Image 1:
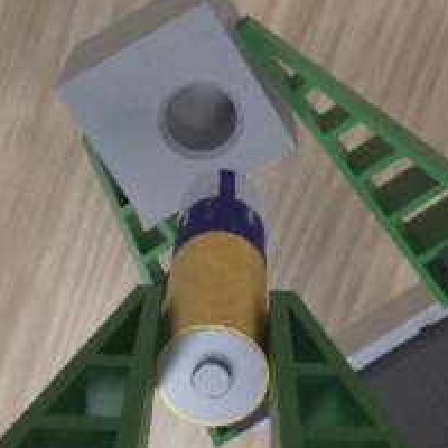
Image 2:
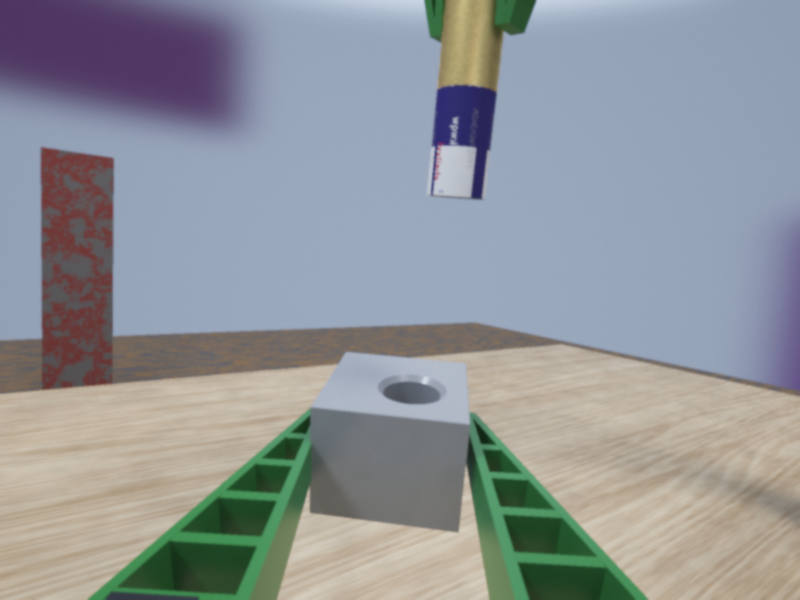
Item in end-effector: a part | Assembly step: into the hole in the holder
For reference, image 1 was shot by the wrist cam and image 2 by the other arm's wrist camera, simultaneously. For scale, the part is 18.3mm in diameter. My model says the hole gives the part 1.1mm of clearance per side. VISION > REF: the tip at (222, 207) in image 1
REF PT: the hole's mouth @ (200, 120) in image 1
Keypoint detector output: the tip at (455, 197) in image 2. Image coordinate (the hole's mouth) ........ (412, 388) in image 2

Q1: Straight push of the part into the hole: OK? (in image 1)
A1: Not yet. Tilt the part's rear end 3 deg away from the camera, pivoting on its tip. Shift the part 7.0 mm left and 6.9 mm away from the camera. Then slide it straight in.
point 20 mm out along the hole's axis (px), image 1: (197, 149)
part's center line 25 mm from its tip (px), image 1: (219, 260)
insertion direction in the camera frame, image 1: [0.00, -0.28, 0.96]
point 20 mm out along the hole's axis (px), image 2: (415, 334)
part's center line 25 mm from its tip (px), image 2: (464, 115)
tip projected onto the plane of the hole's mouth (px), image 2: (439, 389)
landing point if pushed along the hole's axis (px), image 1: (227, 99)

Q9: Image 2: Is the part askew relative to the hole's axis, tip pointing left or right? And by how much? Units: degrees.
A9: 1 deg left
